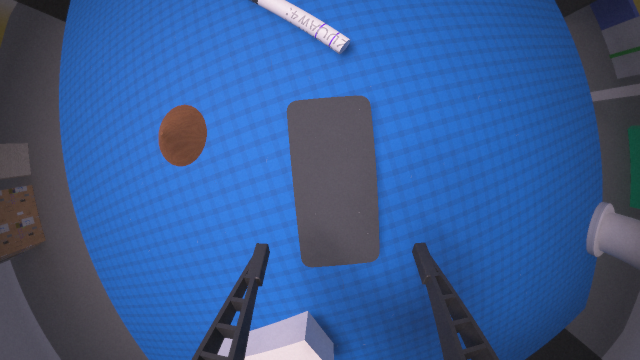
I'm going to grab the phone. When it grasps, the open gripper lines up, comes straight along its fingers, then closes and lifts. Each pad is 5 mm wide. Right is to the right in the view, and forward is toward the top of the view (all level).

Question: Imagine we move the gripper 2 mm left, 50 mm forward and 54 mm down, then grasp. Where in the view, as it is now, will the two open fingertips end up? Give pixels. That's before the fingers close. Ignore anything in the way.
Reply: (281, 158) and (390, 159)

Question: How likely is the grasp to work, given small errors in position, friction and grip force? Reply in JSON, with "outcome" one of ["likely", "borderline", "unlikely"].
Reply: {"outcome": "unlikely"}

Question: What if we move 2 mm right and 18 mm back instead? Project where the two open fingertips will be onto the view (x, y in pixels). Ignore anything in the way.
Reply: (275, 275) and (412, 274)

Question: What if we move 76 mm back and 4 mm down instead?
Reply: (279, 339) and (395, 338)
